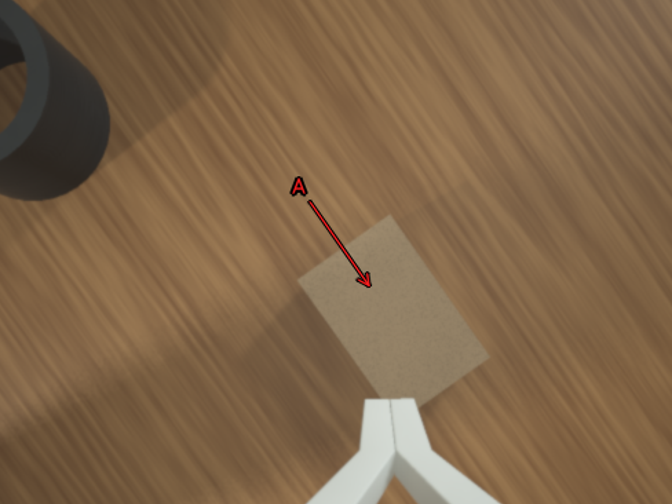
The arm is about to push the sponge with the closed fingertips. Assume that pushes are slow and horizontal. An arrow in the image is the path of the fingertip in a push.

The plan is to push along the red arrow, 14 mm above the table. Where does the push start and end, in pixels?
From (309, 201) to (368, 285)

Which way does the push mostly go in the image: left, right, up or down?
down

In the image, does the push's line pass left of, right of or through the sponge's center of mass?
Through it

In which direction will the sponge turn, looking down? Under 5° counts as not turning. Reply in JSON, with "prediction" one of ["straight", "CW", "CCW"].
{"prediction": "straight"}
